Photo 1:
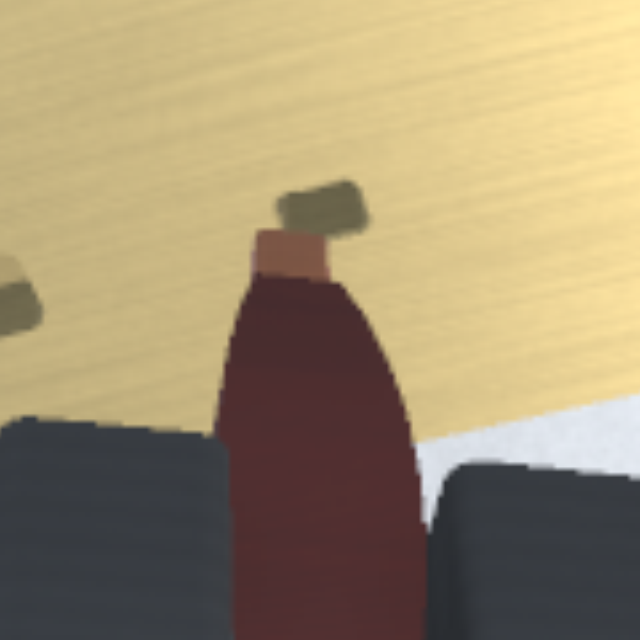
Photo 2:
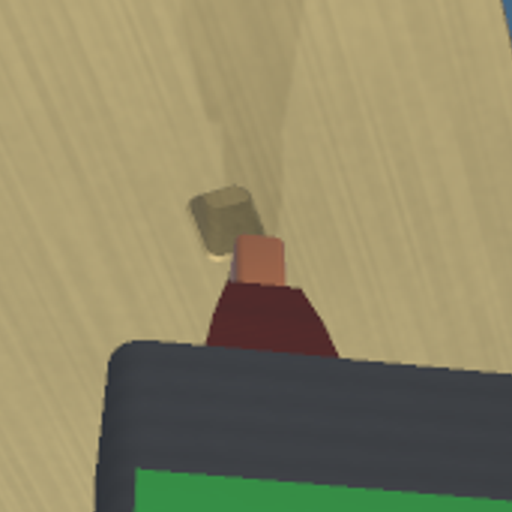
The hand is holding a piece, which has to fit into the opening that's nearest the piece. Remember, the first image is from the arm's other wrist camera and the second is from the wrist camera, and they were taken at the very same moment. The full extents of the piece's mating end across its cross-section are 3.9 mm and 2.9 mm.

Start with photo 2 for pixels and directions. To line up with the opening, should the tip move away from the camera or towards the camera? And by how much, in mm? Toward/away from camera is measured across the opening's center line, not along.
towards, 1.8 mm
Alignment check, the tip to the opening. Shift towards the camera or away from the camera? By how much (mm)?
towards, 1.8 mm
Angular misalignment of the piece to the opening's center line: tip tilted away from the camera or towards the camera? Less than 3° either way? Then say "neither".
neither
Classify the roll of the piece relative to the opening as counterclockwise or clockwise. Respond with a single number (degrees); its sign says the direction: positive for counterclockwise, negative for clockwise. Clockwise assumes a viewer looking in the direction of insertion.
-25
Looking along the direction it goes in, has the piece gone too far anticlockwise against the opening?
No
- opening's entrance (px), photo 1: [321, 214]
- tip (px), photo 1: [288, 251]
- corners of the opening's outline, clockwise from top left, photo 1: [272, 199], [353, 180], [369, 228], [290, 247]
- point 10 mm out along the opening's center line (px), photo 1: [330, 333]
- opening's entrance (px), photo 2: [226, 224]
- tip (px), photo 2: [255, 261]
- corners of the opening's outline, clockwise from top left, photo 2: [186, 201], [243, 186], [266, 246], [210, 261]
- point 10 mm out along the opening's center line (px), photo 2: [229, 338]
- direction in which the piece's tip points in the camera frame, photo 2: [-0.03, -0.74, 0.67]
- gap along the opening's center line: 1.1 mm
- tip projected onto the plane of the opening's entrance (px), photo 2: [255, 249]
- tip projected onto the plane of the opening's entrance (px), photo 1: [287, 238]
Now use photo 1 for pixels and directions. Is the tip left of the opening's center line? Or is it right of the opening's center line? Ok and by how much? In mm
left, 1.9 mm
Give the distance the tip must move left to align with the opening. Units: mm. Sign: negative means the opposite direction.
-1.9
